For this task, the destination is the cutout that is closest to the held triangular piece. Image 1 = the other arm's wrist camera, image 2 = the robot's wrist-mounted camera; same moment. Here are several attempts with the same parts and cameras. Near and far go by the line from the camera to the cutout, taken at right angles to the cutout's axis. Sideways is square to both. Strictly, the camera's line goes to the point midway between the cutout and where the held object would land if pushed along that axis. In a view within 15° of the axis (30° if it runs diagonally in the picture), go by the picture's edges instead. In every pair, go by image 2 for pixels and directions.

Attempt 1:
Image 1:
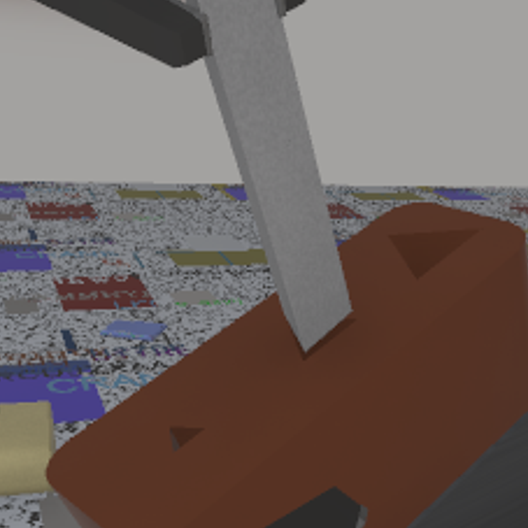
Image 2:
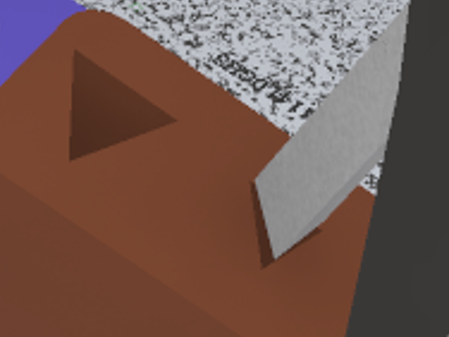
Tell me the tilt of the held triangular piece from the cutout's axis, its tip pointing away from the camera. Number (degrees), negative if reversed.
-3

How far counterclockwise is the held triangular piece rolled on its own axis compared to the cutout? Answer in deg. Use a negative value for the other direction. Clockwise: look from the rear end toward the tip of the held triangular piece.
4

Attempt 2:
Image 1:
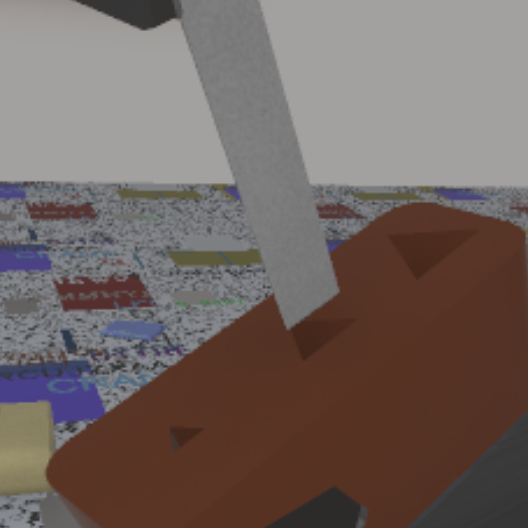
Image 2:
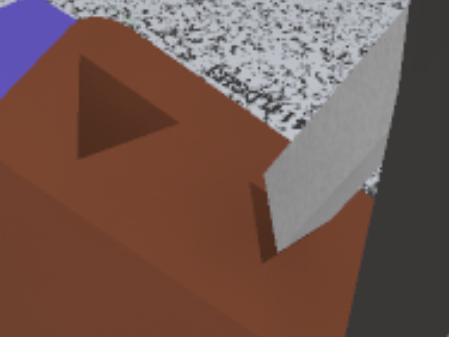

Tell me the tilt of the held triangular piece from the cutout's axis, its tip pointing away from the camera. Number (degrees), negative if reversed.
1

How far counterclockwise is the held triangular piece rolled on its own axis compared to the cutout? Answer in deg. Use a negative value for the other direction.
0

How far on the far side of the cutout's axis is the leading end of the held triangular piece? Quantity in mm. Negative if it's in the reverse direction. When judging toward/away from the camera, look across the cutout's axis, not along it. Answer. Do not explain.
-2.7

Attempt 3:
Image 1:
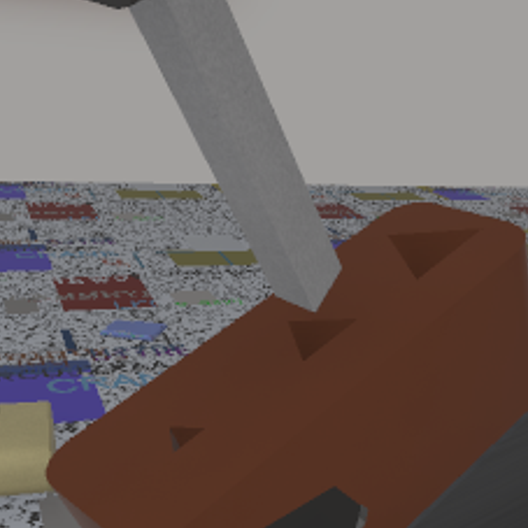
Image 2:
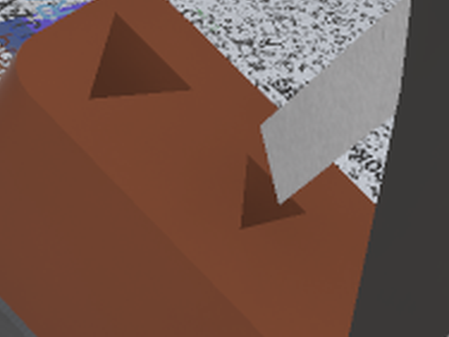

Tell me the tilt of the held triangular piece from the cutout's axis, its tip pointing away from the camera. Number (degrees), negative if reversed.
6

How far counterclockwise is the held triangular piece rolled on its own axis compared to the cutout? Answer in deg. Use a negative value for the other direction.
24

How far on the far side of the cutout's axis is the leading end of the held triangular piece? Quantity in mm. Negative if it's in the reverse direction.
0.7
